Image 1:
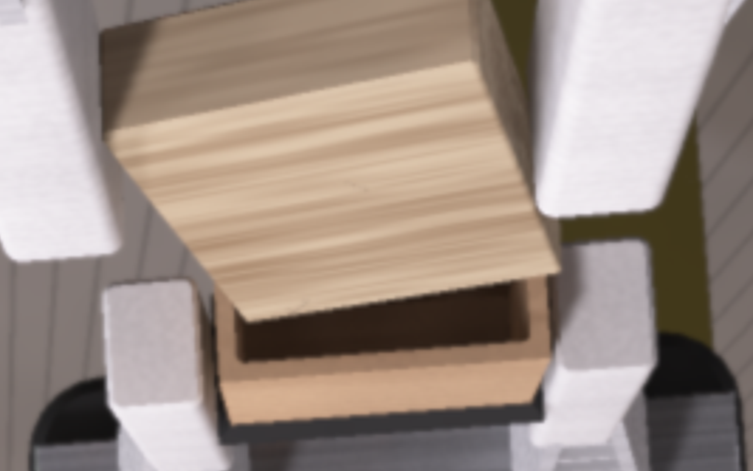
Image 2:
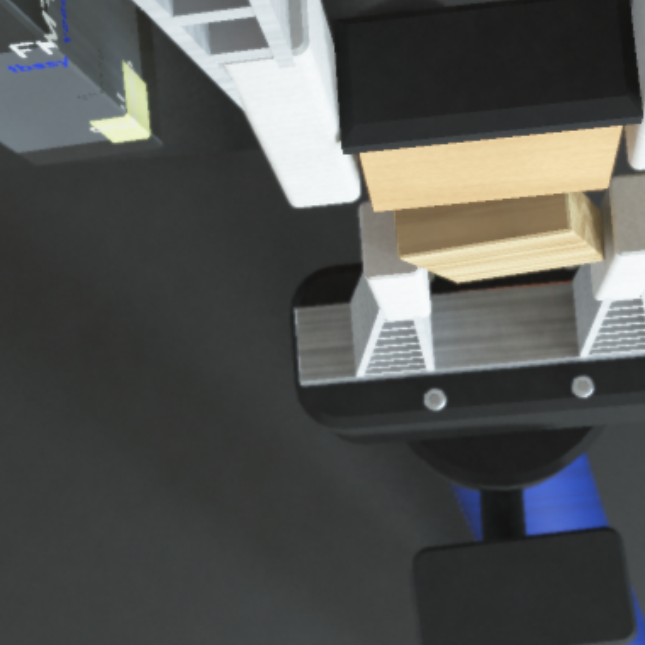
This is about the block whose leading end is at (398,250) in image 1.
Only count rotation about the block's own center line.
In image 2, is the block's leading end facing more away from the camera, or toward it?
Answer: Toward
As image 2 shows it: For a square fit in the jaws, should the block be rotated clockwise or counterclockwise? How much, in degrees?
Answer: Clockwise, 1 degree
